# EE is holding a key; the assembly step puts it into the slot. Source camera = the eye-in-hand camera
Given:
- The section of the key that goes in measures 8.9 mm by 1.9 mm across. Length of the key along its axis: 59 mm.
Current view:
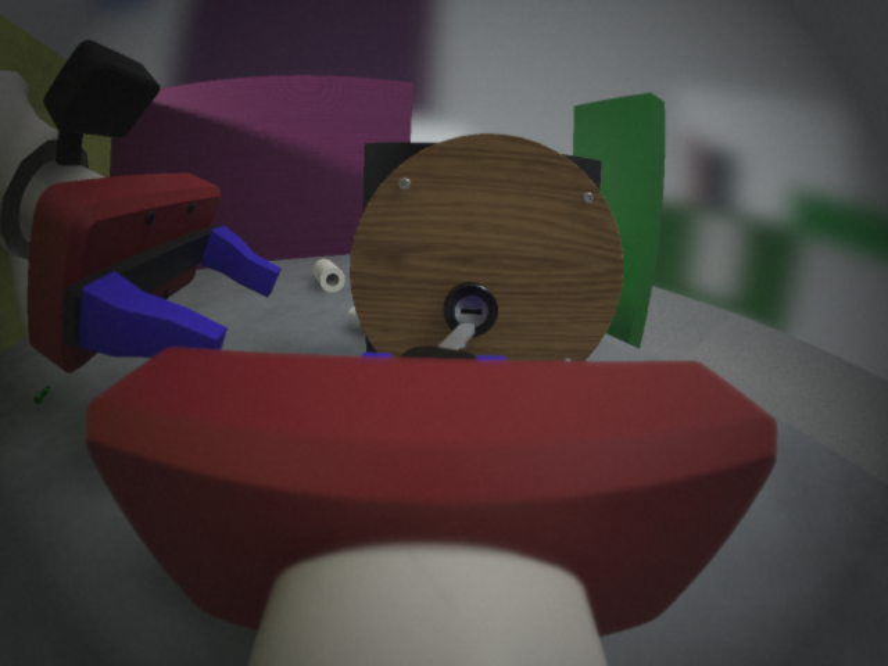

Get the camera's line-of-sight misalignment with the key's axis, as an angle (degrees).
23 degrees
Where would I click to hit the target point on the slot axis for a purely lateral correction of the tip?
(471, 313)
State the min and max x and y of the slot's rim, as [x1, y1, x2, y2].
[460, 308, 482, 314]
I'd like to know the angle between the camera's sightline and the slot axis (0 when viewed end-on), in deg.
18 degrees
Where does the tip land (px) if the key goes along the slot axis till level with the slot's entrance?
(470, 323)
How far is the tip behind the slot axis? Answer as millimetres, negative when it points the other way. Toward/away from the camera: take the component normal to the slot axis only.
+5.2
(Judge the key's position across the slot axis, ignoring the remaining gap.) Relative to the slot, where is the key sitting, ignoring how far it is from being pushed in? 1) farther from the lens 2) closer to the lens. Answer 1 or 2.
1
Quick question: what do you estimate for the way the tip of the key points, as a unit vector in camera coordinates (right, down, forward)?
[0.33, -0.31, 0.89]
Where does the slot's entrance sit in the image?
(471, 311)
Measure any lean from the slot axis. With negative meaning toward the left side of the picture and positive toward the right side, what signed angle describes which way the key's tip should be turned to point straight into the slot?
-19°
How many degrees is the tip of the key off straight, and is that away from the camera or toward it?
7°, away from the camera
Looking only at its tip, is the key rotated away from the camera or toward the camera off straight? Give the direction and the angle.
Away from the camera, 7°
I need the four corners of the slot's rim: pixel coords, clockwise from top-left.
(460, 308), (482, 309), (481, 314), (460, 314)
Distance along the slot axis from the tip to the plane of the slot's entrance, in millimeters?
2.8 mm
